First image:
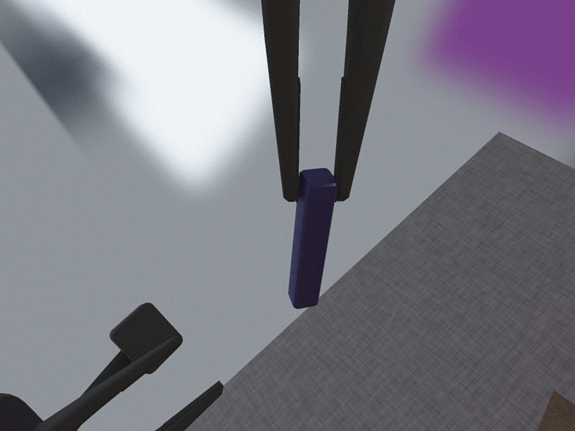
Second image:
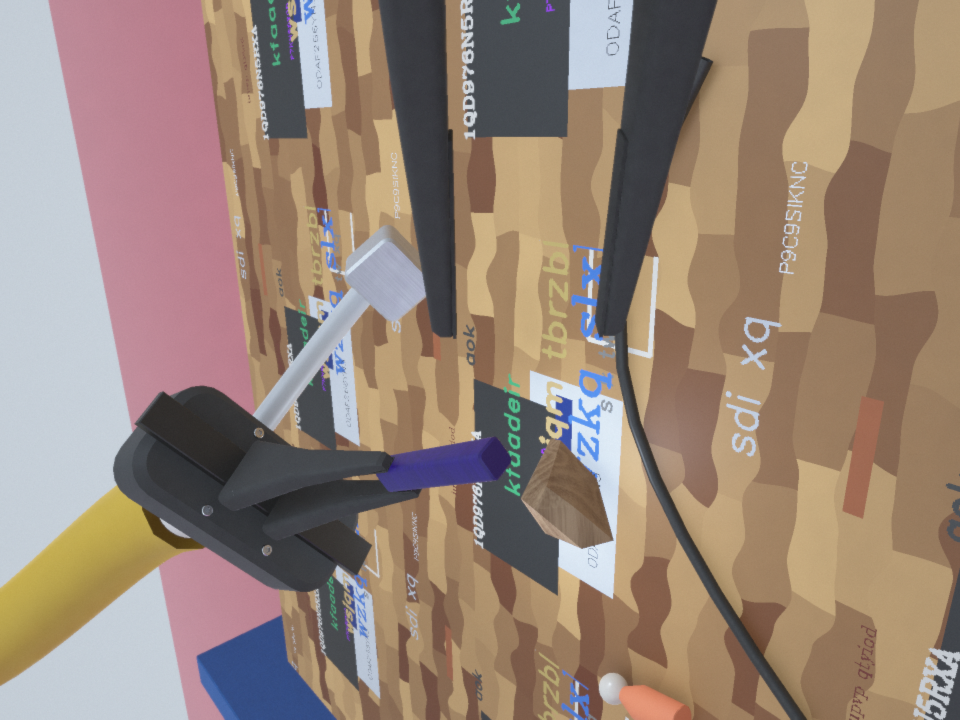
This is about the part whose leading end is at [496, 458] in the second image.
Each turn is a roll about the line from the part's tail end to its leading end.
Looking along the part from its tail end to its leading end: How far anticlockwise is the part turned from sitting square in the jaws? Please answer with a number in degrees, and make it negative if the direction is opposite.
15
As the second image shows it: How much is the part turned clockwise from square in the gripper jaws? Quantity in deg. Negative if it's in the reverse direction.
15
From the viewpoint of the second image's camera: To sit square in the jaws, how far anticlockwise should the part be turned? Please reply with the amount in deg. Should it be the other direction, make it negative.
15
